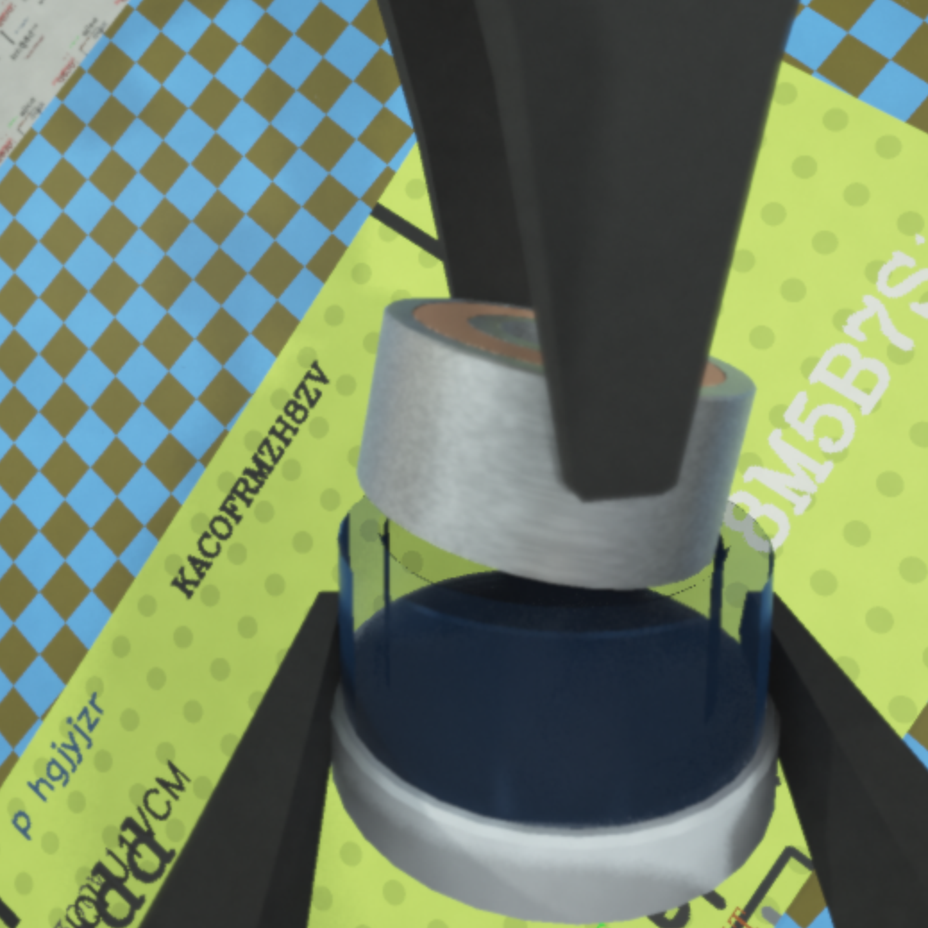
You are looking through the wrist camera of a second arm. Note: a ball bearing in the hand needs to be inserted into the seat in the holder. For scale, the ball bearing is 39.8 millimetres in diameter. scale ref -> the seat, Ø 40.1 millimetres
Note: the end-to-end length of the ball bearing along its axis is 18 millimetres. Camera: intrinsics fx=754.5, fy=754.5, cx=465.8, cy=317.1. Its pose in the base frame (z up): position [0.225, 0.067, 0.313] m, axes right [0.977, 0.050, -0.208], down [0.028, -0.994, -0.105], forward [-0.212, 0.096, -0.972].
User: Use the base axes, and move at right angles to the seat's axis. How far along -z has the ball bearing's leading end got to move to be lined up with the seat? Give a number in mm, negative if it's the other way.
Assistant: +6.0
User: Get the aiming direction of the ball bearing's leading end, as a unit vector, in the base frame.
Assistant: [-0.19, -0.96, -0.22]
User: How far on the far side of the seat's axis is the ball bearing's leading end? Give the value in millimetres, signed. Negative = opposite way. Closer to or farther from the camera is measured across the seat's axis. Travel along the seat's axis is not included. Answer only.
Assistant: -6.0
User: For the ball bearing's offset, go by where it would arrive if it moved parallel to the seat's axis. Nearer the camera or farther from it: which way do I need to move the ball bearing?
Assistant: Farther from it.
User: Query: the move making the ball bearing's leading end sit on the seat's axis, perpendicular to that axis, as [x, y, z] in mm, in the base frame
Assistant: [1.2, 1.4, -6.0]
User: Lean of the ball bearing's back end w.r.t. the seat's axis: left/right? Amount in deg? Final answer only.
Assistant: 11° right
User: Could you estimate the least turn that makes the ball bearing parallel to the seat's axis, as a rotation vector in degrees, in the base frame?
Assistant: [0, -2, 10]
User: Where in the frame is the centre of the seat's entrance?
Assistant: (549,520)
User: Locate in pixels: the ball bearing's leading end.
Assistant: (533,492)
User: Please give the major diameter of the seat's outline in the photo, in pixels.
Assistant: 341
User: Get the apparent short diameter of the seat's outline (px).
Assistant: 137
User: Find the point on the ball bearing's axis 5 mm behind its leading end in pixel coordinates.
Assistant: (542,450)
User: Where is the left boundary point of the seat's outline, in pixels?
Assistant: (386,513)
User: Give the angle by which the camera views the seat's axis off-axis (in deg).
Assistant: 68
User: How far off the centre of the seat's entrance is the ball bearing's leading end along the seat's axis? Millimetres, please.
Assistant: 5.7 mm
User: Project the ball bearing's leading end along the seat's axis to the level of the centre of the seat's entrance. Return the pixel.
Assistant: (532,540)
